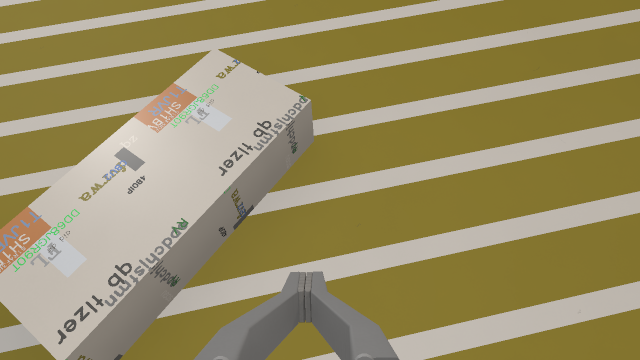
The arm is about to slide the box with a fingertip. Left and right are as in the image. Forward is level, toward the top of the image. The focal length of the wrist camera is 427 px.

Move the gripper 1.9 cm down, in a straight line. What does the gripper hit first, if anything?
Nothing

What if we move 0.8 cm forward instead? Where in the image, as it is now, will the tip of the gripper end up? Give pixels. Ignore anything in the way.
(307, 267)

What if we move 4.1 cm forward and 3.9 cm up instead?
(302, 142)
